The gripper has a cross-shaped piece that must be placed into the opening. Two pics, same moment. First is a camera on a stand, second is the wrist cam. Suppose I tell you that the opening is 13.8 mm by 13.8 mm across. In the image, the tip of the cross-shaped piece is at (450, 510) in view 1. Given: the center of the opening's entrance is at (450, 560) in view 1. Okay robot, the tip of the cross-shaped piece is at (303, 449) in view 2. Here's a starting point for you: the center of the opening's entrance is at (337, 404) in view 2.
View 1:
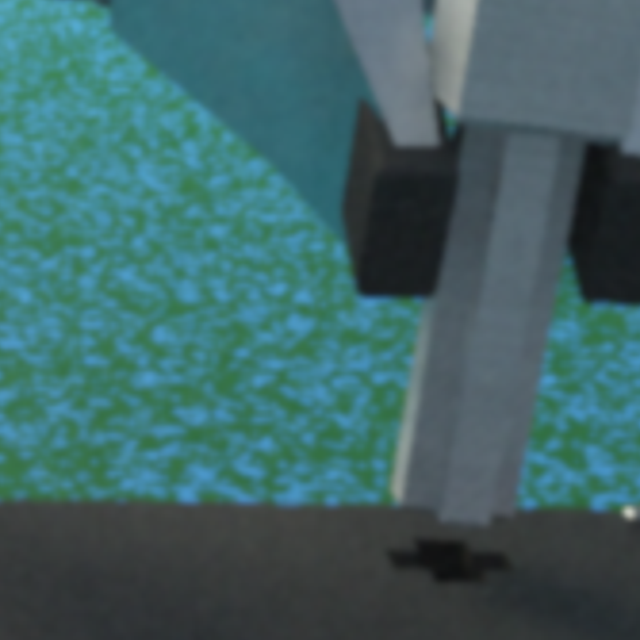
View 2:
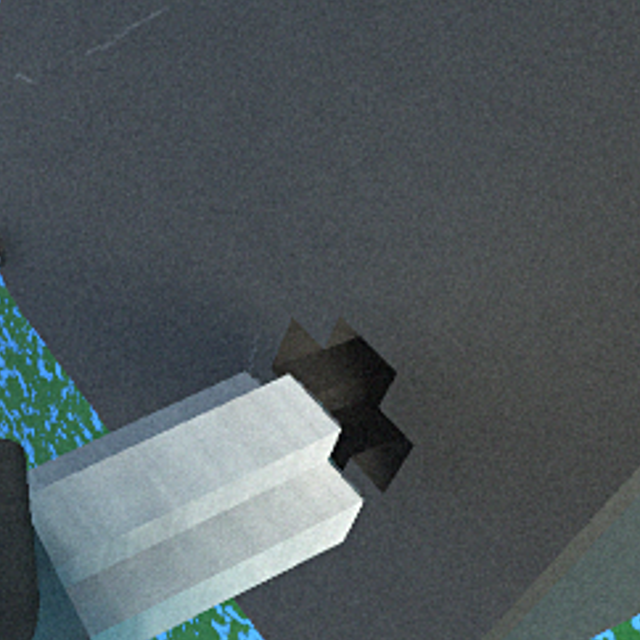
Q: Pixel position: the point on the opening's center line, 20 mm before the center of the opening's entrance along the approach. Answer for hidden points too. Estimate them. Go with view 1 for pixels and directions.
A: (467, 388)
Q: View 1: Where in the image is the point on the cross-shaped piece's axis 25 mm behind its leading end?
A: (490, 293)
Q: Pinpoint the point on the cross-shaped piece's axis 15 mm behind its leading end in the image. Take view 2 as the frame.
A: (131, 532)
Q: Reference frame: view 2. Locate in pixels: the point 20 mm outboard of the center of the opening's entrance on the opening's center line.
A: (114, 494)
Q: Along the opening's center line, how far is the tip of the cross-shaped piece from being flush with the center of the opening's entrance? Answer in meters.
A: 0.005 m
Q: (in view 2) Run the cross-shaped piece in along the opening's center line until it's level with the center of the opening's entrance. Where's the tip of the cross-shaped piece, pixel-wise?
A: (357, 427)
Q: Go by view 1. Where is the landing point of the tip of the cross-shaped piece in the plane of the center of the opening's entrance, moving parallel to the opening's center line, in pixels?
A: (446, 553)
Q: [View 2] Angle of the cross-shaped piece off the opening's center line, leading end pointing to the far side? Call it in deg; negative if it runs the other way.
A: -4
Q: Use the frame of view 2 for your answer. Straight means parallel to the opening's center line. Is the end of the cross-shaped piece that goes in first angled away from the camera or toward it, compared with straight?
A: toward
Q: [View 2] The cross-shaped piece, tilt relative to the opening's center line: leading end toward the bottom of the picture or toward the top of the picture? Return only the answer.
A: Up
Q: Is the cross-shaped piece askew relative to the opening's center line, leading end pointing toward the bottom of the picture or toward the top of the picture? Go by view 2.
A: Up
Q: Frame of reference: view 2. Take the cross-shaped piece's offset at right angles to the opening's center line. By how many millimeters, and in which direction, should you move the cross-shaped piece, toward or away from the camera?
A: 1 mm away from the camera
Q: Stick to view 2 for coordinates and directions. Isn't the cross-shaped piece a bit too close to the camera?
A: Yes
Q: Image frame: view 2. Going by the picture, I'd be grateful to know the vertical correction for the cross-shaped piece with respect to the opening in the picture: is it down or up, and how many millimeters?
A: Up, 2 mm
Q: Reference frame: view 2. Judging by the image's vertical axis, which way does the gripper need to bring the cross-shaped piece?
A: Up
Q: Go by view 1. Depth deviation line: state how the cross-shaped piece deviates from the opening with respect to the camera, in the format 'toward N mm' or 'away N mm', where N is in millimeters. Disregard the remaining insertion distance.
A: away 2 mm
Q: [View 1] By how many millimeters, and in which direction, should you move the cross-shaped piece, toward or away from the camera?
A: 2 mm toward the camera
